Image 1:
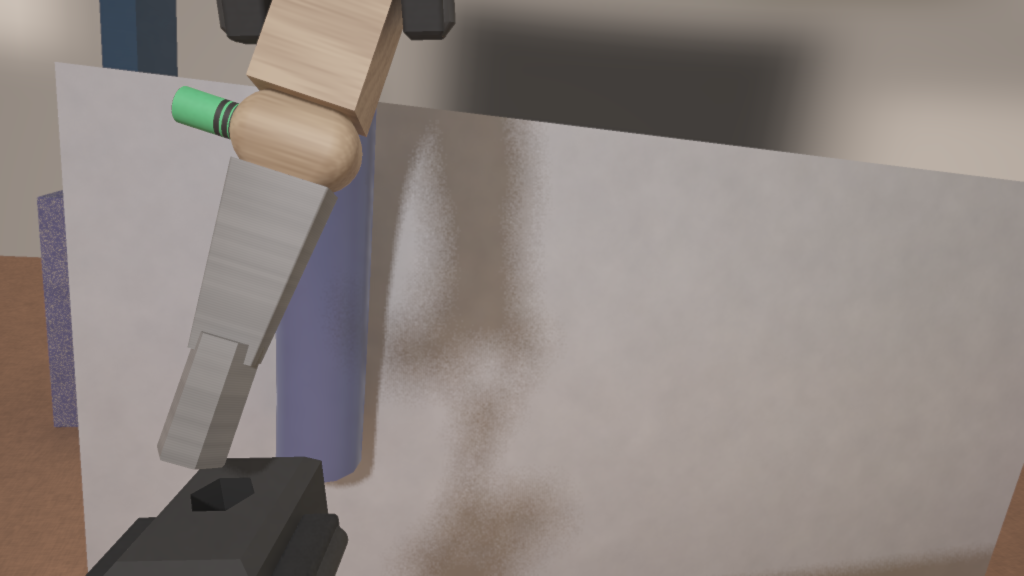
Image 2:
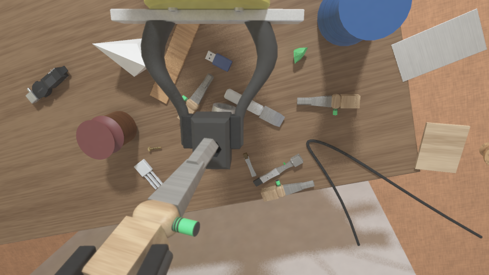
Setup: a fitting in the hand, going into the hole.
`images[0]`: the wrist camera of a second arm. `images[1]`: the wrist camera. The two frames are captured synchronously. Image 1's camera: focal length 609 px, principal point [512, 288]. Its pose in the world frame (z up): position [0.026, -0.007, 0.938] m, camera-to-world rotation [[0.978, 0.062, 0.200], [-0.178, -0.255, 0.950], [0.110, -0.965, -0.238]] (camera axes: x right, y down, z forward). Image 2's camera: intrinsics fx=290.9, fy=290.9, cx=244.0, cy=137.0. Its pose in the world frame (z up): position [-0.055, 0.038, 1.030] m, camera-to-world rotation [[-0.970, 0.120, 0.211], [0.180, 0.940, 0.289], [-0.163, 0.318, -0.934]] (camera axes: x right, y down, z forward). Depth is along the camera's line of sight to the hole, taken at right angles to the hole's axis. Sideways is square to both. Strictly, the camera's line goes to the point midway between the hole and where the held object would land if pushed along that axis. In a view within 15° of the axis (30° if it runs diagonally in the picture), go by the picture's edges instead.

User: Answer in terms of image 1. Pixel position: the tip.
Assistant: [189, 458]
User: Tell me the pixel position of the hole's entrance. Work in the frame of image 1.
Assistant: [222, 493]
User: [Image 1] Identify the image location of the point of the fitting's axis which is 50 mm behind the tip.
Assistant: [294, 154]
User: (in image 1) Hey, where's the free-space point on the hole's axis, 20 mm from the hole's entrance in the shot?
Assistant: [203, 384]
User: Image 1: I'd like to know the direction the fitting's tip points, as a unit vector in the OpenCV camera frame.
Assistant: [-0.29, 0.95, -0.08]
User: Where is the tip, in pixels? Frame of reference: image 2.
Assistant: [210, 144]
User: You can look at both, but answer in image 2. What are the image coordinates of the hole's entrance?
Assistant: [212, 149]
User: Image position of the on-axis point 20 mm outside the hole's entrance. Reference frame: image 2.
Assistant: [207, 162]
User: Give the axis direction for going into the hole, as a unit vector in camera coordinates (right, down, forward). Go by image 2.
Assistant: [0.03, -0.30, 0.95]
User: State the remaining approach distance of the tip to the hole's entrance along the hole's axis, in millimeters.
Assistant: 10.6 mm
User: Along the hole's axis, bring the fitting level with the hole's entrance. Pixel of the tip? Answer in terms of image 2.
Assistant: [212, 139]
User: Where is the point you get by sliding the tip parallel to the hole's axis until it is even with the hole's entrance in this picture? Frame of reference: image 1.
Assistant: [201, 517]
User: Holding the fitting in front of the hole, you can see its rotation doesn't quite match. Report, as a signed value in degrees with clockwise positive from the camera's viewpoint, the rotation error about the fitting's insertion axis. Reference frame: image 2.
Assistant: -3.4 degrees
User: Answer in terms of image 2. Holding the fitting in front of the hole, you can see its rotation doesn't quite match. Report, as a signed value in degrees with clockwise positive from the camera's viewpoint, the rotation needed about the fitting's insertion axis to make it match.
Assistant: +3.4 degrees
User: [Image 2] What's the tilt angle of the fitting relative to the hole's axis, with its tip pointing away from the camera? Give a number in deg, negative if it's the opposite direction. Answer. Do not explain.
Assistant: -25.9
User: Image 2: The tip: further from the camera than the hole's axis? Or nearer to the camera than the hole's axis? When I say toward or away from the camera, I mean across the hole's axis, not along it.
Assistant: nearer
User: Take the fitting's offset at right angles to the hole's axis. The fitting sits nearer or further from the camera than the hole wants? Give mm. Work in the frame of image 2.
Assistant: Nearer, 6.1 mm.
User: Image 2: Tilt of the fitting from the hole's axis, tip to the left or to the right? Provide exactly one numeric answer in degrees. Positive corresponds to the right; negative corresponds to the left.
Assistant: 9.4
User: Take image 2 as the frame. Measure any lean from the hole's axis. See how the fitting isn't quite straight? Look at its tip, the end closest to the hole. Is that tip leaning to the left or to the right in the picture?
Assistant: Right
